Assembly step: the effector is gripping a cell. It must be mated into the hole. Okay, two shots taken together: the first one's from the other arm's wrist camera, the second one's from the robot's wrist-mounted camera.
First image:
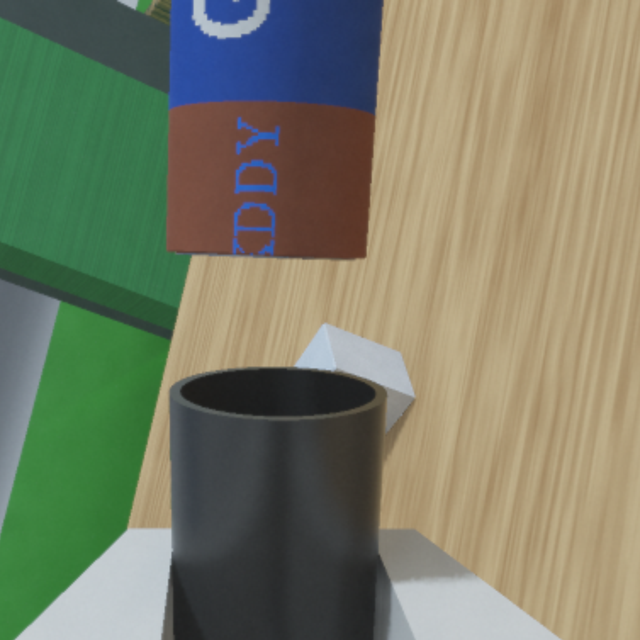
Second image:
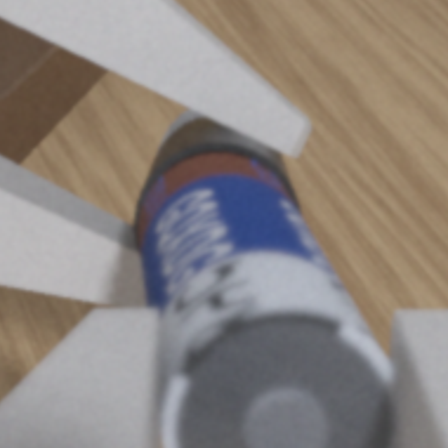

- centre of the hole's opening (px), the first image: (277, 390)
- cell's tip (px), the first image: (265, 257)
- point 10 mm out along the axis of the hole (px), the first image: (279, 299)
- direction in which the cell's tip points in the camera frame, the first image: [-0.03, 0.97, 0.25]
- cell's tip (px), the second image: (217, 230)
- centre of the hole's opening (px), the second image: (218, 226)
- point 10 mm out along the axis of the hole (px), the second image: (217, 238)
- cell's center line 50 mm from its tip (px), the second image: (259, 352)
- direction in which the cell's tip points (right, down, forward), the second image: [-0.09, -0.28, 0.96]
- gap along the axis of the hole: 1.45 cm
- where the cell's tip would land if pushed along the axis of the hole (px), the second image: (217, 213)
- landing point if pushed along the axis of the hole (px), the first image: (263, 392)

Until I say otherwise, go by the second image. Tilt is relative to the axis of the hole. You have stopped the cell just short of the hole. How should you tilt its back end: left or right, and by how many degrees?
Left, 4.9°

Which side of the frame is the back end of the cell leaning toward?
Right

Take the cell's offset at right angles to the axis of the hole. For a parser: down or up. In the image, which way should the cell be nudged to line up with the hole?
down

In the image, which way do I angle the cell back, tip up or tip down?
Tip down

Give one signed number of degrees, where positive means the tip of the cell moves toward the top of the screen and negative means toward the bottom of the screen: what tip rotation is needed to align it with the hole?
-4.5
